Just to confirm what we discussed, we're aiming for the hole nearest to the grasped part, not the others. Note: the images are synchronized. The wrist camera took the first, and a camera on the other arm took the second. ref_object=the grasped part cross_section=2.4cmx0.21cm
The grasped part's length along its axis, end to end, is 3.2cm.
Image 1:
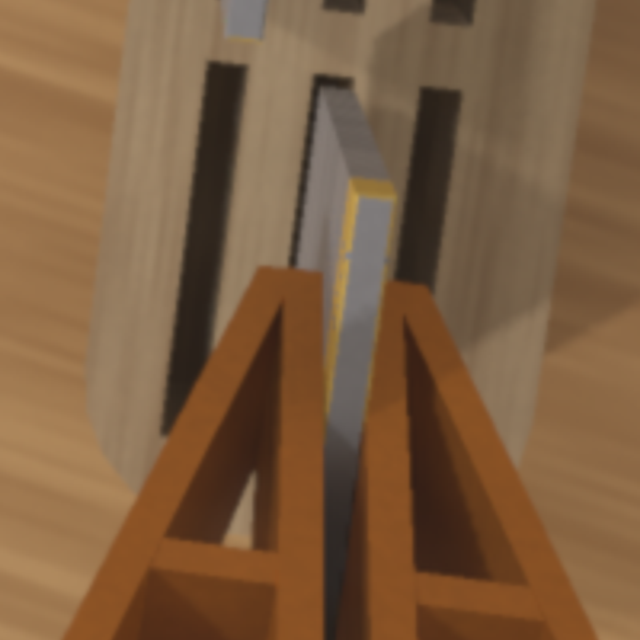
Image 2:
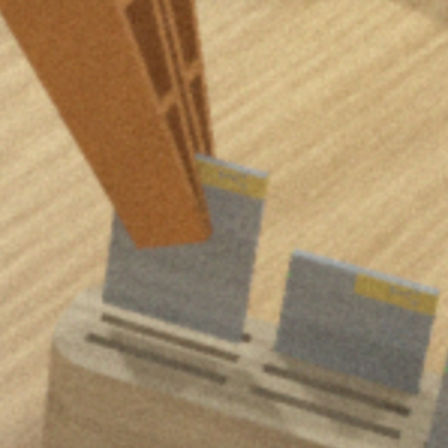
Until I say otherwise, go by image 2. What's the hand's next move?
It's lined up and straight, so slide it straight in.
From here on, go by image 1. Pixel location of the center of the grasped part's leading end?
(312, 278)
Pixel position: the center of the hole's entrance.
(309, 266)
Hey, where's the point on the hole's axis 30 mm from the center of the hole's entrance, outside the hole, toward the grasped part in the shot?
(335, 398)
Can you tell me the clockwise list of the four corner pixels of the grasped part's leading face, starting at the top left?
(320, 86), (354, 90), (303, 466), (270, 461)
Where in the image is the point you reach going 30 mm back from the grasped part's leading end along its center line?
(341, 415)
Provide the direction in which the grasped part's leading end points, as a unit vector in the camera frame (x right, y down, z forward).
[0.10, -0.16, 0.98]
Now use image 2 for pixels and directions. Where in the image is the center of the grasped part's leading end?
(171, 321)
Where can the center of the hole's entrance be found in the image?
(168, 337)
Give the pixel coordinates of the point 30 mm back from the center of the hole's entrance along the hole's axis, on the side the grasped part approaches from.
(190, 184)
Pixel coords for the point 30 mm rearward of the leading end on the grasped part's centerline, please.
(193, 166)
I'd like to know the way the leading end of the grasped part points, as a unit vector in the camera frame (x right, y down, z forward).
[-0.05, 0.87, 0.50]
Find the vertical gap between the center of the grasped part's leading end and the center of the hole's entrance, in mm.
3.5 mm
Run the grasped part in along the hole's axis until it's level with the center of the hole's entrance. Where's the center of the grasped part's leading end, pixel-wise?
(168, 338)
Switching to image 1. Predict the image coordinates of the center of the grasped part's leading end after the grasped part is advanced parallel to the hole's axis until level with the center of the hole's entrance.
(309, 265)
